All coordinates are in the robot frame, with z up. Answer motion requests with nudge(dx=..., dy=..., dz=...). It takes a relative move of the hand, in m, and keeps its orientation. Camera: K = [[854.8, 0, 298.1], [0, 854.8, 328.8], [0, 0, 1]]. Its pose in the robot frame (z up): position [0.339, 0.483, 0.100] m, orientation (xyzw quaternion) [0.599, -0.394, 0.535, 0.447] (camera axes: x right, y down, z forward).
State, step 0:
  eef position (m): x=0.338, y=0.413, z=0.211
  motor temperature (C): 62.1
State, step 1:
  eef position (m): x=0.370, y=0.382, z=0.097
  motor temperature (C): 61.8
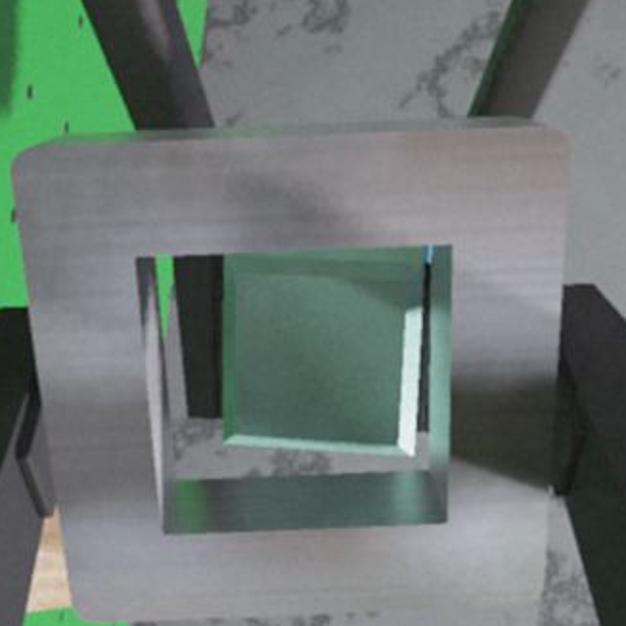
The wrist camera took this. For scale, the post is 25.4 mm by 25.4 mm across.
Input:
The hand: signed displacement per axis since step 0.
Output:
x=0.032, y=-0.031, z=-0.114
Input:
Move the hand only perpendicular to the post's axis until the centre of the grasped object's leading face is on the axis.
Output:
nudge(dx=-0.002, dy=-0.001, dz=0.002)
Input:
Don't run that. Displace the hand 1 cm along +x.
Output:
nudge(dx=0.010, dy=0.000, dz=0.000)
